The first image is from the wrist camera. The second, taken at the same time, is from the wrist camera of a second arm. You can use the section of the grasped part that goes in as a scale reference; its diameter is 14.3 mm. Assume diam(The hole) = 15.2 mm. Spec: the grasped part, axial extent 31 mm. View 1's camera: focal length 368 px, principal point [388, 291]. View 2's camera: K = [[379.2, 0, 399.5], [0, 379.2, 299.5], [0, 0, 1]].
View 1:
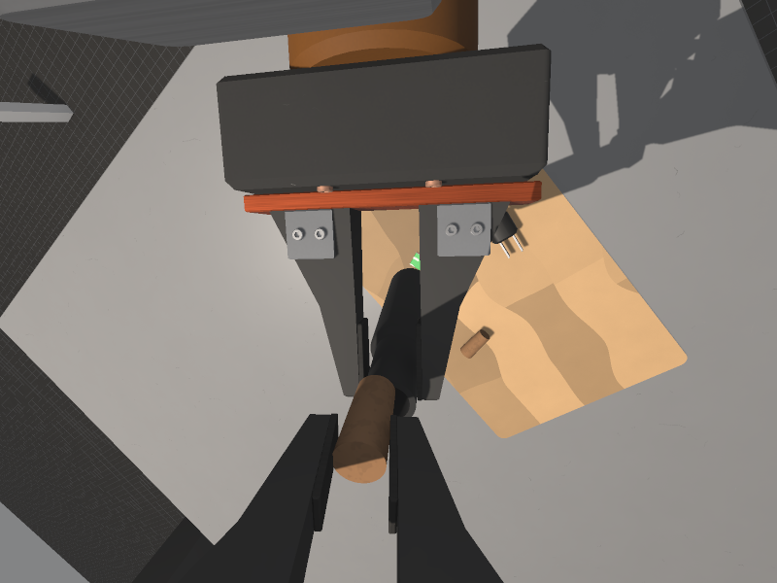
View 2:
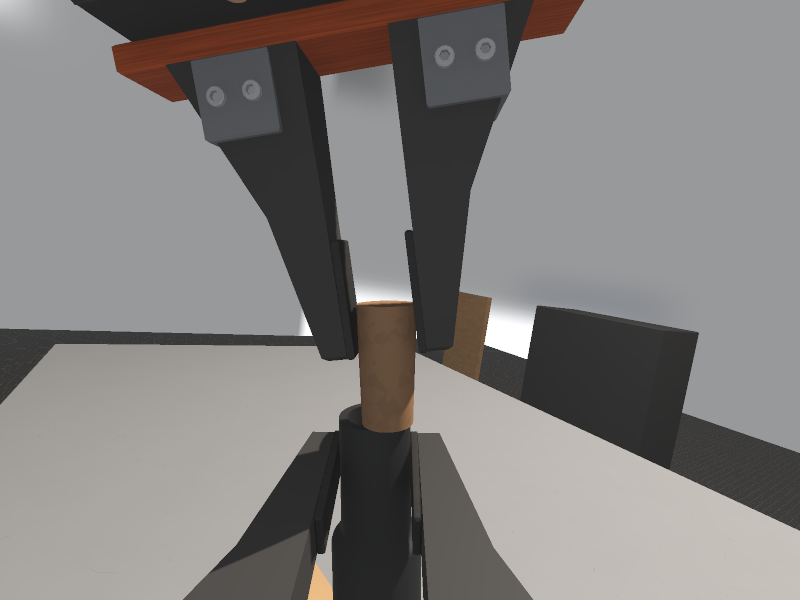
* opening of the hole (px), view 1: [388, 403]
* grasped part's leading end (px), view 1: [376, 390]
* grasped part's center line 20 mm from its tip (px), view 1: [365, 433]
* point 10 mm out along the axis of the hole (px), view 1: [384, 423]
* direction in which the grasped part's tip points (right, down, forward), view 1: [0.13, -0.39, 0.91]
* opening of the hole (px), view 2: [374, 414]
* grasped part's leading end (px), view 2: [387, 421]
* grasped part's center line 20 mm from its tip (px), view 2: [386, 345]
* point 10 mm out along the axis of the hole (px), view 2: [374, 379]
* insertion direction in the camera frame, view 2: [0.01, 1.00, 0.10]
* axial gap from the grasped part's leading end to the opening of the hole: 1 mm
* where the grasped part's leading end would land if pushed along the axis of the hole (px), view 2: [387, 423]
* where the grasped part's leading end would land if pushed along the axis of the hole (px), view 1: [376, 389]

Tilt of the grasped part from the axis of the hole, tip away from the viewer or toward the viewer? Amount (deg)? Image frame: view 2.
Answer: 0.0°

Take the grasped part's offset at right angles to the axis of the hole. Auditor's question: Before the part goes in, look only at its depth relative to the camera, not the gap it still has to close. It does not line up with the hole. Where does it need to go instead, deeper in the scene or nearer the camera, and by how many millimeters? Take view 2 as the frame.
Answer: Deeper in the scene, 6 mm

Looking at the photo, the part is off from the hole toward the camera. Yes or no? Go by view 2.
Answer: Yes

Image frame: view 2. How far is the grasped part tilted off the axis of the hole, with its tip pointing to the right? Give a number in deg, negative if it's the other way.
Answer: 0.0
